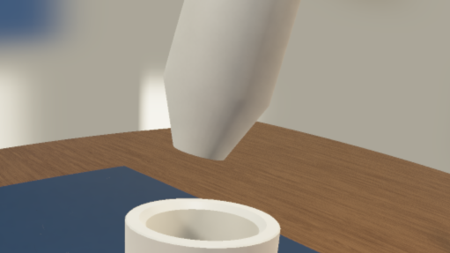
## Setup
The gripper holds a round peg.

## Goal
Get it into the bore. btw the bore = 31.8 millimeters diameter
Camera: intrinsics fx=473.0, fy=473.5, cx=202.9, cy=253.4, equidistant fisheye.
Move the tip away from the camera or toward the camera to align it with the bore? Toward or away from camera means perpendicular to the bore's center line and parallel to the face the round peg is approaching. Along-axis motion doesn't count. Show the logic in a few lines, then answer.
Tip at (198, 152), bore at (203, 218)
Gap along the axis ≈ 16.9 mm
Pushed straight in, it lands at (195, 208)
Its miss has a component of 9.9 px away from the camera
Scale that way ≈ 1.0 px/mm
Offset = 9.9 / 1.0 = 9.9 mm
Answer: toward

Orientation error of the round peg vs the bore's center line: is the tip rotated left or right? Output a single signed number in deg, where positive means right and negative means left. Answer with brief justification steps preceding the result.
Tip at (198, 152)
30 mm back along its center line: (227, 52)
If it were straight, that would be at (205, 48)
The difference has a component of 22.2 px right
At about 3.6 px/mm, that's 22.2 / 3.6 = 6.2 mm
Its rear end leans asin(6.2 / 30) = 12° that way, so its tip points left
Answer: -12
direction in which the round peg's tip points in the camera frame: [-0.27, 0.90, 0.35]
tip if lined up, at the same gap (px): (206, 158)
